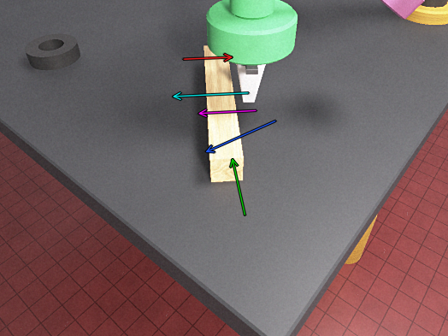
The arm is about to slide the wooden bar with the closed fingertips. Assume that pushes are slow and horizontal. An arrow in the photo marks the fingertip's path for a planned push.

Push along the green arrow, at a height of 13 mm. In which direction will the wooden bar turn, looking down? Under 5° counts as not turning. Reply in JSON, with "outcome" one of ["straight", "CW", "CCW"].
{"outcome": "straight"}
